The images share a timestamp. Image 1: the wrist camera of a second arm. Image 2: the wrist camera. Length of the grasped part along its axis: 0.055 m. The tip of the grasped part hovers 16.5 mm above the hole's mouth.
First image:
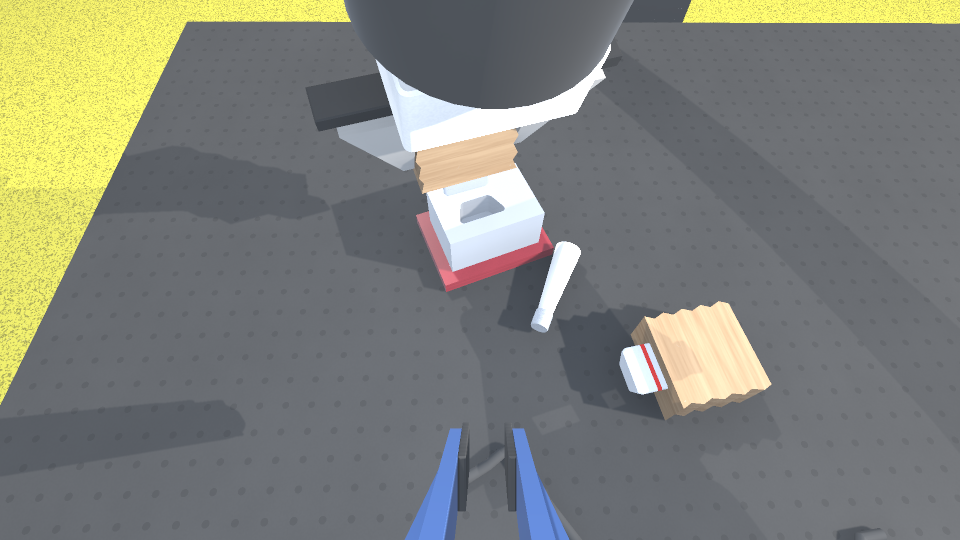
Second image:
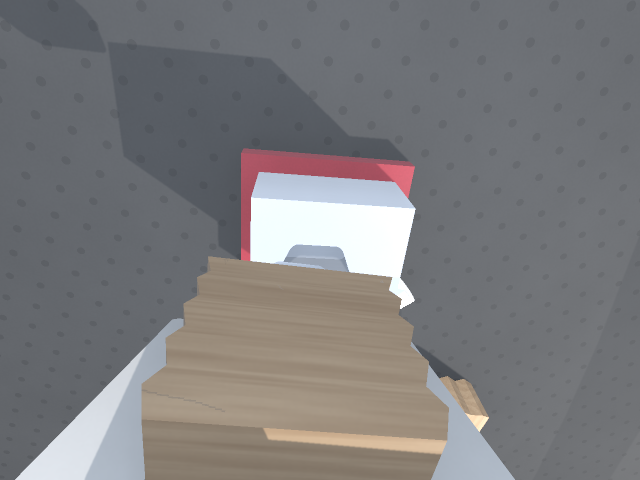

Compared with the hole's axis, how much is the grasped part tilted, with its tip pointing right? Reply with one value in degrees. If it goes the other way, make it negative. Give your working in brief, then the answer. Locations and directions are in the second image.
Tip at (297, 278)
50 mm back along its center line: (292, 445)
If it were straight, that would be at (299, 454)
The difference has a component of 6.0 px left
At about 6.57 px/mm, that's 6.0 / 6.57 = 0.9 mm
Its tail end leans asin(0.9 / 50) = 1° that way, so its tip points right
So: 1
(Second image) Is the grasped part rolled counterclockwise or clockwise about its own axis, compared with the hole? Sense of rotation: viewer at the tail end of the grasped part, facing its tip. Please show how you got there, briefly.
Across its tip, its midline runs from (262, 274) to (331, 282)
Matched to the hole, that would run from (262, 276) to (331, 280)
So it's rolled about 3° clockwise
So: Clockwise
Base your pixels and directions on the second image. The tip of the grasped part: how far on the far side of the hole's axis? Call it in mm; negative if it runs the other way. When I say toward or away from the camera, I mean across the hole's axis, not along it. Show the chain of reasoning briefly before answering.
The second image: tip at (297, 278), hole at (315, 262)
The first image: tip at (464, 183), hole at (479, 207)
Let g be the gap along the axis, d the offset away from the second image's camera, and s the offset to the right in the second image
s ≈ -5.6 mm
In the second image it looks 4.0 mm out along the axis: 0.5 g + 0.86 d + 0.04 s = 4.0
In the first image it looks 11.0 mm out along the axis: 0.61 g - 0.69 d + 0.4 s = 11.0
Solving: g = 16.4 mm, d = -4.6 mm
So: -4.6
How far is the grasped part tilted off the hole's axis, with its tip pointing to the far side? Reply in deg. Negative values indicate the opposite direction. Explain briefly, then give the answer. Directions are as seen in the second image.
If it were straight, the grasped part would be seen about 33° from end-on
It's seen about 30° from end-on
Its tail end leans 33 - 30 = 3° to the near side, so its tip points to the far side
So: 3
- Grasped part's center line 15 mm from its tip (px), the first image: (462, 160)
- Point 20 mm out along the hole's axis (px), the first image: (479, 180)
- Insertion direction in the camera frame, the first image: [-0.02, 0.51, 0.86]
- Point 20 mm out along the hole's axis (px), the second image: (319, 299)
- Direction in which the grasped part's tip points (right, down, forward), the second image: [-0.04, -0.41, 0.91]
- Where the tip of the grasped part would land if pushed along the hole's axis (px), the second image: (297, 250)
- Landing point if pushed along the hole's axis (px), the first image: (464, 205)
